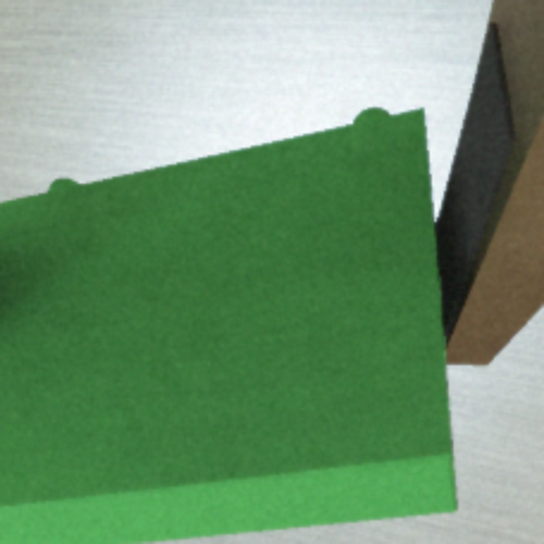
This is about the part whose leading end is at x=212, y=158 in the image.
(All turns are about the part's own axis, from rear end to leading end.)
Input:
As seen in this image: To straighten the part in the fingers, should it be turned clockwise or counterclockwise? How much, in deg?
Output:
clockwise, 16.7 degrees
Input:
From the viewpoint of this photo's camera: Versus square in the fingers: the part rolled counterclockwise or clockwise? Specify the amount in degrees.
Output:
counterclockwise, 16.7 degrees
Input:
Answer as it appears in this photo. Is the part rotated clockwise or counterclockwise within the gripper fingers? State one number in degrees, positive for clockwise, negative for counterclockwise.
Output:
-16.7
